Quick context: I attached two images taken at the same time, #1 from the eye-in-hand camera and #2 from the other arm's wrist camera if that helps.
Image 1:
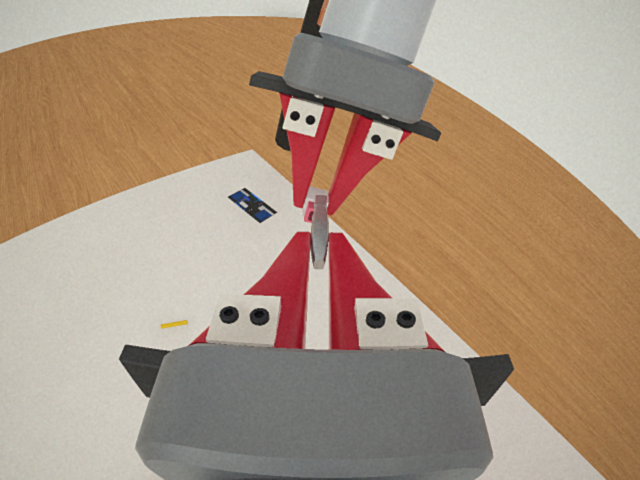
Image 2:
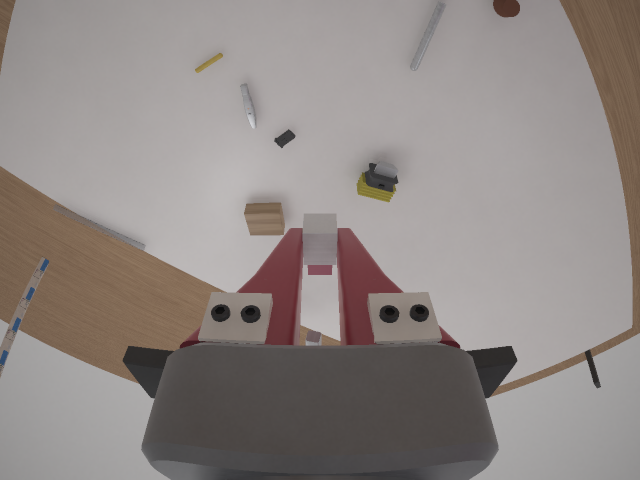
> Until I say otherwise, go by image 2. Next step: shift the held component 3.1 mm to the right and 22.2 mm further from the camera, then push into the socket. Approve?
No. Turn the held component 13 deg clockwise, as seen from its tail end. Then make that move, and guide it straight in.
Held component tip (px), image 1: (320, 200)
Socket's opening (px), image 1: (314, 216)
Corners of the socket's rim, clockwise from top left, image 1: (310, 210), (321, 213), (318, 222), (307, 220)
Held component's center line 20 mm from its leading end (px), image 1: (320, 222)
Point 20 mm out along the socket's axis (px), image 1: (313, 236)
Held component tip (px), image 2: (313, 336)
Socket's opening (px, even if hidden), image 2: (319, 267)
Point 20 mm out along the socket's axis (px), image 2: (319, 297)
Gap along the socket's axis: 20.0 mm
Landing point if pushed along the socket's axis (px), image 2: (312, 307)
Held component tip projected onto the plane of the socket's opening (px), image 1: (320, 182)
